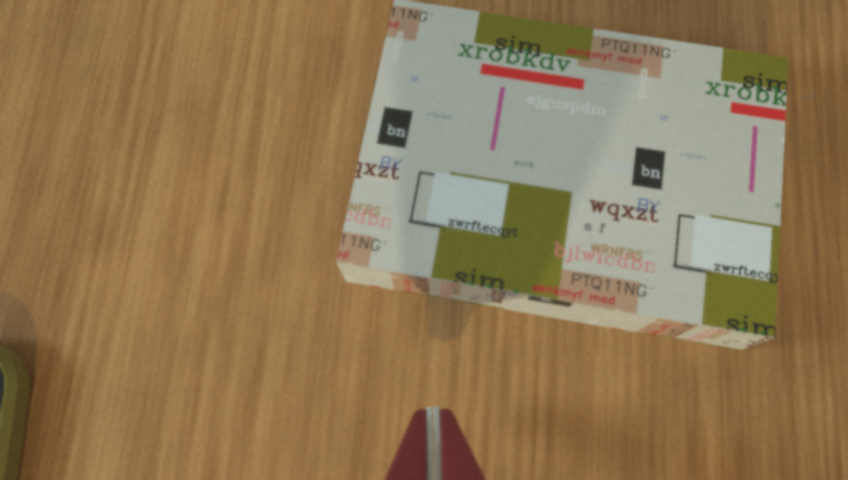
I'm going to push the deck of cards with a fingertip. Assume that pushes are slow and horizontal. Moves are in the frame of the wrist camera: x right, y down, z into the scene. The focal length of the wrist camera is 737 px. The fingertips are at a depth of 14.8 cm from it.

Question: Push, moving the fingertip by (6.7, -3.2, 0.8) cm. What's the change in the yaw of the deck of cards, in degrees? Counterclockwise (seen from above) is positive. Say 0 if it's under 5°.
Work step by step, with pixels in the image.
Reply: The push goes from (433, 419) to (750, 259).
In the image, it goes mostly right.
The center of mass is at (563, 171). Projected to the push's height, it's at (567, 163).
The push's line passes below the center of mass.
Pushing right, below the center of mass, turns it counterclockwise.
Answer: 18
